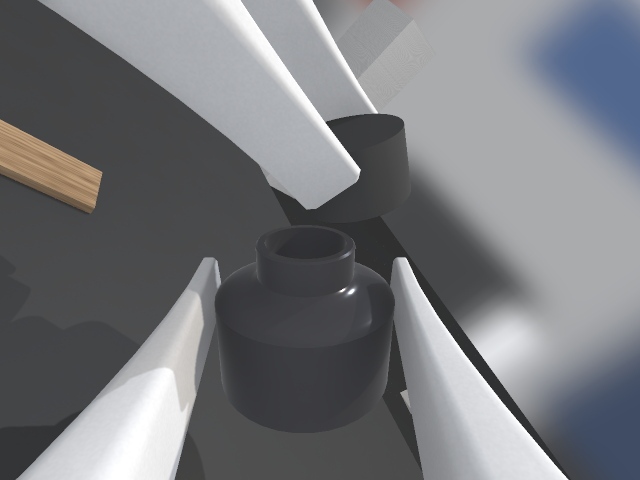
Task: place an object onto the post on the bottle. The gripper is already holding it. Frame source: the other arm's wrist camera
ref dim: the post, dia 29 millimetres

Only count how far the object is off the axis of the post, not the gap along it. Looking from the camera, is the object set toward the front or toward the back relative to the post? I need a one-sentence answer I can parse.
It is set toward the back.
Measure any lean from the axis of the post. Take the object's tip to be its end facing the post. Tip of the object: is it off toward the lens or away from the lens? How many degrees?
Away from the lens, 9°
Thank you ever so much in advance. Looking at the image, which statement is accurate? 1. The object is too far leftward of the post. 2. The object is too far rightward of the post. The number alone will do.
2
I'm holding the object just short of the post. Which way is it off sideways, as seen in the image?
Right.
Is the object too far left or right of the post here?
right
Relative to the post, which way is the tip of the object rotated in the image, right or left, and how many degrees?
Right, 13 degrees
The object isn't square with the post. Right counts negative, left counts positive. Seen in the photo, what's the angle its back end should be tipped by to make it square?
-13°
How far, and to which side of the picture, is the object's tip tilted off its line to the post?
13° to the right
